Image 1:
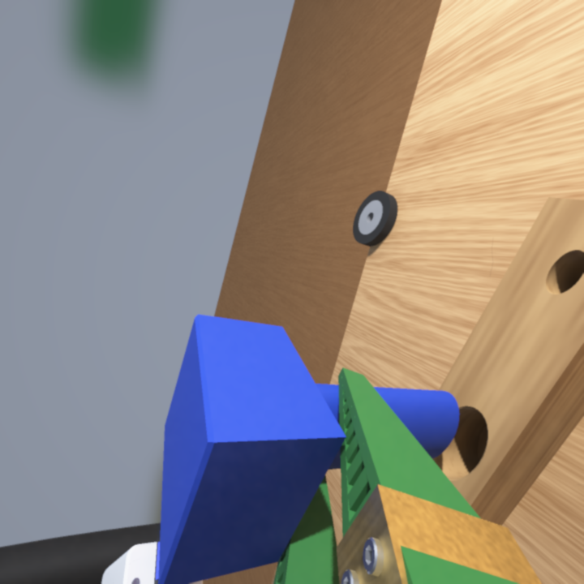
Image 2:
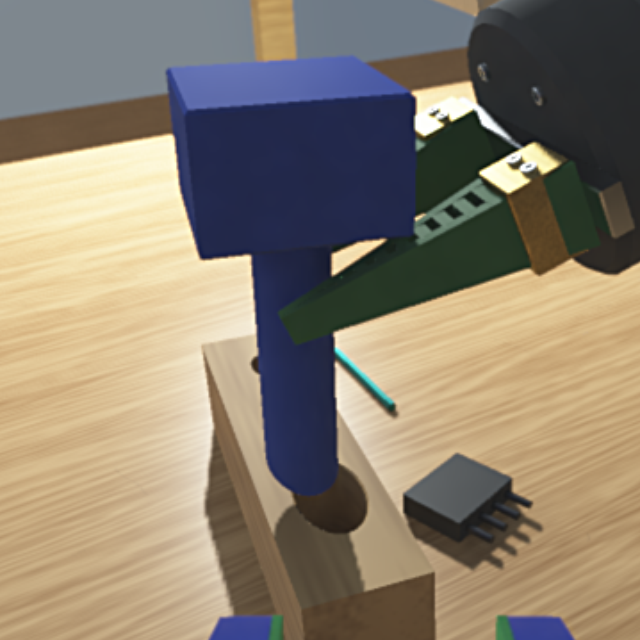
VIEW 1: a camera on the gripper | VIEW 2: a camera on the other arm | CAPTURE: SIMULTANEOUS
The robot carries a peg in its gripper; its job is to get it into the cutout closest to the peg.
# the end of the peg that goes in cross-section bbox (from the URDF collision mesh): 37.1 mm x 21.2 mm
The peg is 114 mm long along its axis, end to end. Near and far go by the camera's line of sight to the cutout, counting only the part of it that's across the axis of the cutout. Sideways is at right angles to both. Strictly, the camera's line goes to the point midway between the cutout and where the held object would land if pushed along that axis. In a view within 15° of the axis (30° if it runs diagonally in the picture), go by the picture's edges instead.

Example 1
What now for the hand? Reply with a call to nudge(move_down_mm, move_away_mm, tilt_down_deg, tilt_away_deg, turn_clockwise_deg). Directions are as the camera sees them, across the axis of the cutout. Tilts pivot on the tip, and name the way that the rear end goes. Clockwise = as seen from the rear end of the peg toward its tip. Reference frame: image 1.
nudge(7.4, -2.4, -2, 1, -3)
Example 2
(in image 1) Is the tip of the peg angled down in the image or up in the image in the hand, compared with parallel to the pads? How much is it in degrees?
up, 1°
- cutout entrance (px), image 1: (458, 443)
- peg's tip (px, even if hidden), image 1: (432, 425)
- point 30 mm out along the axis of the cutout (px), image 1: (412, 443)
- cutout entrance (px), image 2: (329, 494)
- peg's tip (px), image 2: (301, 459)
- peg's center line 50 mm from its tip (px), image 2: (293, 312)
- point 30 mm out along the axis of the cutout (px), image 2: (322, 411)
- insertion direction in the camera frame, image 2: [0.05, 0.90, 0.44]
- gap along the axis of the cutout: 12.4 mm
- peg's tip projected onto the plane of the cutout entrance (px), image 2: (304, 492)
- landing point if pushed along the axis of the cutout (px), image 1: (450, 425)
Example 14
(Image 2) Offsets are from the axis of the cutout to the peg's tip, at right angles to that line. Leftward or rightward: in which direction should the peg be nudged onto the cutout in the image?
Rightward
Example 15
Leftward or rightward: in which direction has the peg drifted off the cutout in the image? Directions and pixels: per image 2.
Leftward
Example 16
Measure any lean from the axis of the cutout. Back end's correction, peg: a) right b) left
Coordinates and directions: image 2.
b
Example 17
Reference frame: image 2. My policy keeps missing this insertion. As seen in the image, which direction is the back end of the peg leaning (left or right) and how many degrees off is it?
Right, 2 degrees
